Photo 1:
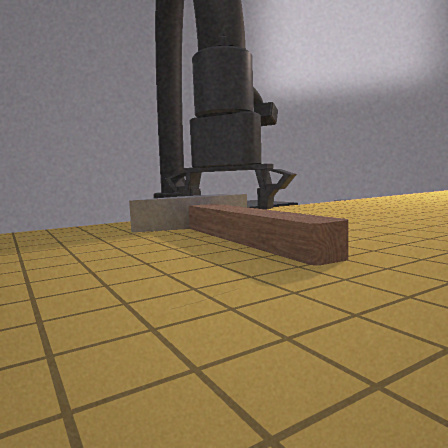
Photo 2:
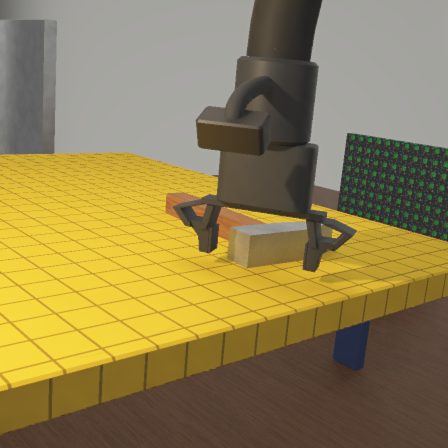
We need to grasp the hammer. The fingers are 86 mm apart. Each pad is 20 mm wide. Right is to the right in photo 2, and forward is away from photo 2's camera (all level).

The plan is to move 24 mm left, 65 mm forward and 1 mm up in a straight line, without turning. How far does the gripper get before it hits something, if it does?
About 46 mm
